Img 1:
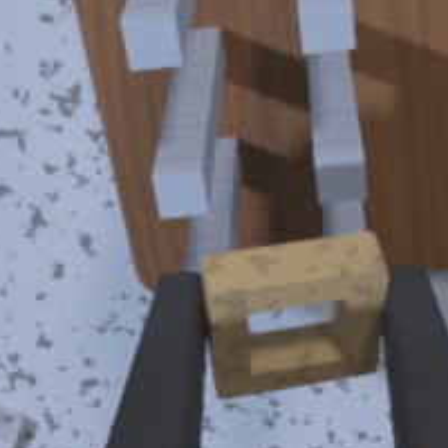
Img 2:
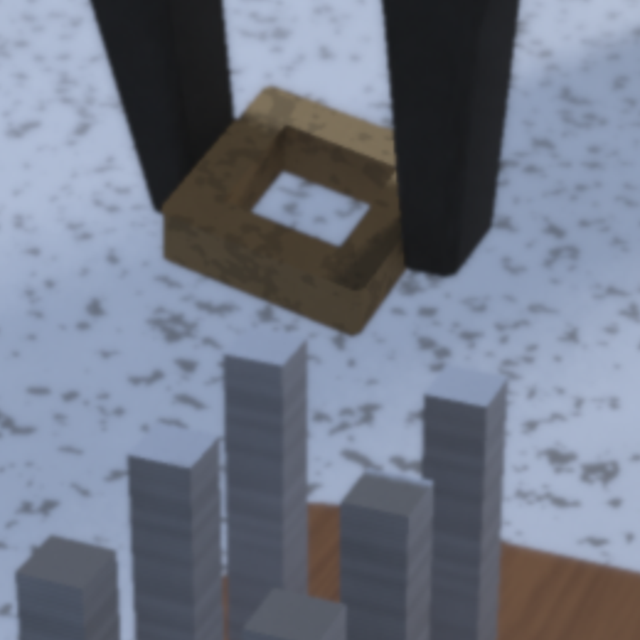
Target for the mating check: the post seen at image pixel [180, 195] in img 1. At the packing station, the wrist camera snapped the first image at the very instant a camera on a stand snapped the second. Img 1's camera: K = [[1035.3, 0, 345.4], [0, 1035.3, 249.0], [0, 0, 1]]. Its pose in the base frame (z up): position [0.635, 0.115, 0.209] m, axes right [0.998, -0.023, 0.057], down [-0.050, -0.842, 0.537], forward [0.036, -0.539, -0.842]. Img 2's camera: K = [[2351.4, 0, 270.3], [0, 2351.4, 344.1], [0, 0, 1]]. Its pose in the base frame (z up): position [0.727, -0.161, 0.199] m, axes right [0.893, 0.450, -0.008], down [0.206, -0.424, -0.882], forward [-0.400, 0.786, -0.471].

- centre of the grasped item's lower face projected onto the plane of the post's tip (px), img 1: (286, 190)
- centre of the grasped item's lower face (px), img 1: (288, 298)
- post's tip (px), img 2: (173, 444)
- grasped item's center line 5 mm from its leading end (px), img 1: (296, 327)
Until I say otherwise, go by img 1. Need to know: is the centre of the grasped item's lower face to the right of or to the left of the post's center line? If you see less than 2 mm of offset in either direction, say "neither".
right
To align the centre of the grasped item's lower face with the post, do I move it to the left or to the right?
left
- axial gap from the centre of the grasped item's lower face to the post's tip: 29.6 mm
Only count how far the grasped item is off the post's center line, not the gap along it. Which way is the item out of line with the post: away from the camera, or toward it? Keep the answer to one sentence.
It is out of line toward the camera.
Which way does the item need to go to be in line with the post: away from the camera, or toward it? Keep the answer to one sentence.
It needs to go away from the camera.
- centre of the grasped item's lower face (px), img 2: (309, 231)
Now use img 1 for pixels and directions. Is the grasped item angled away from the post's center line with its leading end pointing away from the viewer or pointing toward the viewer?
toward
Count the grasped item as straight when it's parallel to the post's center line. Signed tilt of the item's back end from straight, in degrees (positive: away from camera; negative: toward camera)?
+15°
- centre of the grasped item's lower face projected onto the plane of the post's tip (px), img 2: (309, 479)
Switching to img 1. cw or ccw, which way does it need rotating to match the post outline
ccw
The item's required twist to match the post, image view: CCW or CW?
CCW
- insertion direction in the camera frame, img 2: [0.01, 0.88, 0.47]
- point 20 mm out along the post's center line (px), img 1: (169, 265)
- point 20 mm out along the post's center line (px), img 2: (168, 283)
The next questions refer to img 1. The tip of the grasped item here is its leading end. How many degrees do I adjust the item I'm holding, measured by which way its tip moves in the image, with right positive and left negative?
12°
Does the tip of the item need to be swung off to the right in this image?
Yes.
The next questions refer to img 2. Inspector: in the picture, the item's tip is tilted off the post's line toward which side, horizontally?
Left
